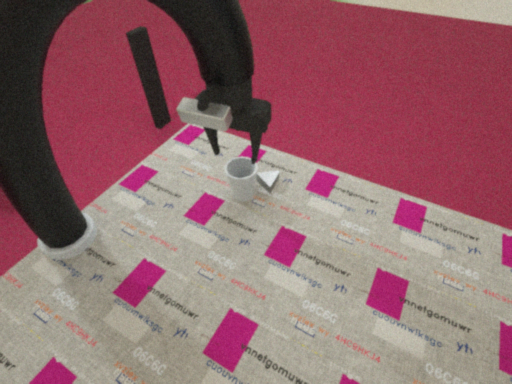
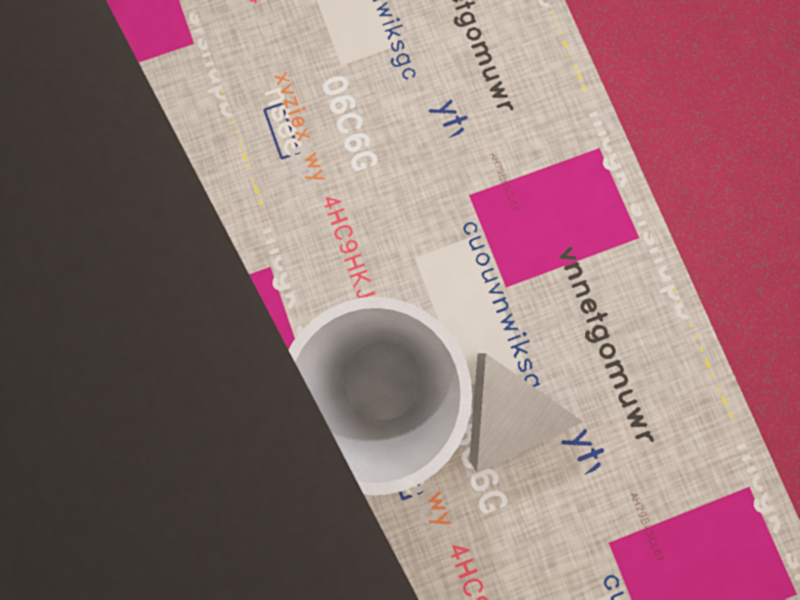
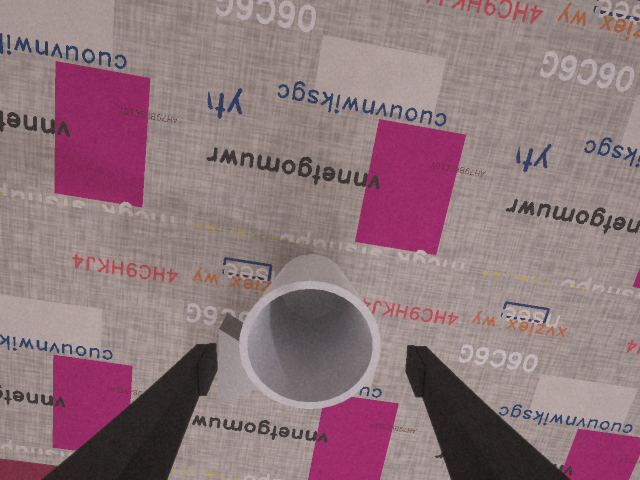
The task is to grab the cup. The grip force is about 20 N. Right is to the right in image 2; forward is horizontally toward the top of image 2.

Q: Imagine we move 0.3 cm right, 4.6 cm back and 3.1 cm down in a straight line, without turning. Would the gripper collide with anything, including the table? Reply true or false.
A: false
